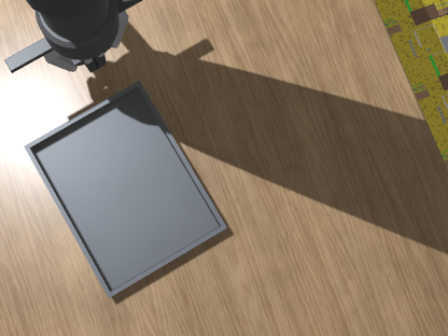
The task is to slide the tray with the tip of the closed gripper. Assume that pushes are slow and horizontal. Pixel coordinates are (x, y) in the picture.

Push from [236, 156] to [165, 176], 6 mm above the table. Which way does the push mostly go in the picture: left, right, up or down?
left

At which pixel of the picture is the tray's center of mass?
[125, 187]

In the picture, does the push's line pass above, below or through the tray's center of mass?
Through it

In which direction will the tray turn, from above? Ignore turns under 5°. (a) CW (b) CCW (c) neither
c
